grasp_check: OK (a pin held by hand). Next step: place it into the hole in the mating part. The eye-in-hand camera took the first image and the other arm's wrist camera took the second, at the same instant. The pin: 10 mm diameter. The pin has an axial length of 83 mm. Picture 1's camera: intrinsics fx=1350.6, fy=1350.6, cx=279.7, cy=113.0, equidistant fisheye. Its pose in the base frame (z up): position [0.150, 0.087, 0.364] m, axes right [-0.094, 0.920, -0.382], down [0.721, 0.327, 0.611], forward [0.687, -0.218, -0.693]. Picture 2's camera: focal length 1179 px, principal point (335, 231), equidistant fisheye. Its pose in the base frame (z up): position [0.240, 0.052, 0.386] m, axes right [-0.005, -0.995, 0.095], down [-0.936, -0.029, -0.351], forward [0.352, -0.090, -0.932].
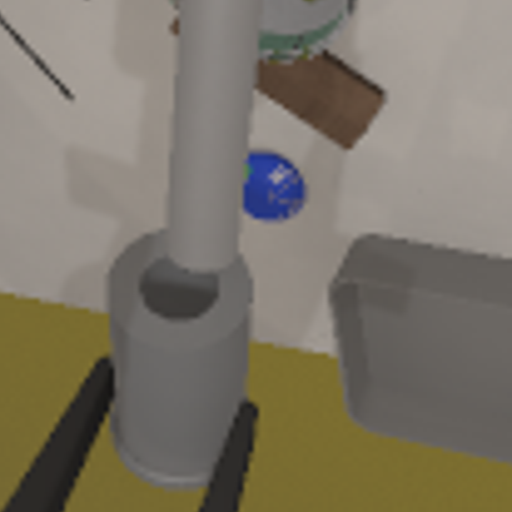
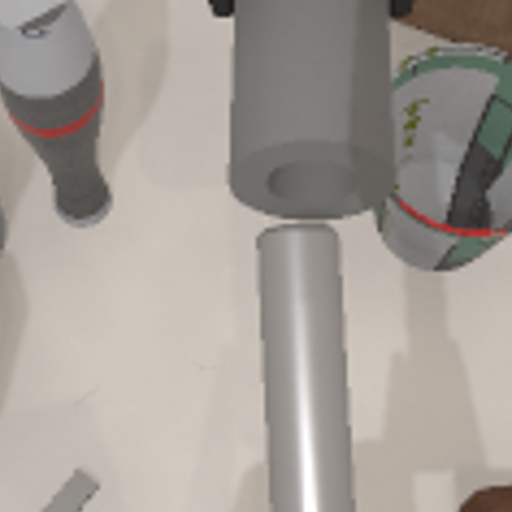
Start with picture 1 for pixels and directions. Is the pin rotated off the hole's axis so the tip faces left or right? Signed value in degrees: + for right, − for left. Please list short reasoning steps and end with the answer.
Tip at (200, 253)
30 mm back along its center line: (216, 63)
If it were straight, that would be at (202, 108)
The difference has a component of 14.1 px right
At about 8.27 px/mm, that's 14.1 / 8.27 = 1.7 mm
Its rear end leans asin(1.7 / 30) = 3° that way, so its tip points left
Answer: -3
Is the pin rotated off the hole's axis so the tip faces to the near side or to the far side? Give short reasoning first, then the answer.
Tip at (200, 253)
30 mm back along its center line: (216, 63)
If it were straight, that would be at (202, 108)
The difference has a component of 52.0 px to the far side
At about 6.15 px/mm, that's 52.0 / 6.15 = 8.5 mm
Its rear end leans asin(8.5 / 30) = 16° that way, so its tip points to the near side
Answer: near side
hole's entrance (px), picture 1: (179, 287)
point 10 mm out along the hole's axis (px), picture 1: (179, 245)
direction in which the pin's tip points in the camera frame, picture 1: [-0.10, 0.84, 0.54]
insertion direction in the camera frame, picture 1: [-0.05, 0.65, 0.76]
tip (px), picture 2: (297, 229)
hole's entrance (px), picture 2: (312, 183)
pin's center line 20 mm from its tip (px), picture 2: (306, 393)
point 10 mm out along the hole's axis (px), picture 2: (312, 257)
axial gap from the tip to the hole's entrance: 4.5 mm
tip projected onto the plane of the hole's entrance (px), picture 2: (297, 196)
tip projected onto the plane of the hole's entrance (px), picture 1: (200, 271)
